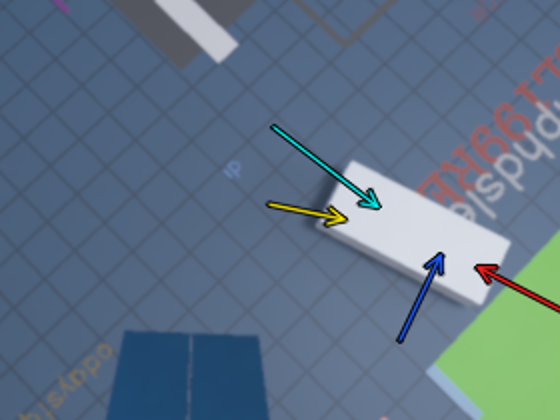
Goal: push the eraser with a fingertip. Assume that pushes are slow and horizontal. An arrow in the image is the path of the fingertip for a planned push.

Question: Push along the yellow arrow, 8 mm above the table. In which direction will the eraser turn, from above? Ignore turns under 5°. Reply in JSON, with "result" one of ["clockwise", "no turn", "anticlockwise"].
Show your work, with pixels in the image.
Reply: The push goes from (269, 204) to (343, 219).
In the image, it goes mostly right.
The center of mass is at (410, 234).
The push's line passes through the center of mass.
Pushing right, through the center of mass, slides it with almost no turn.
Answer: {"result": "no turn"}
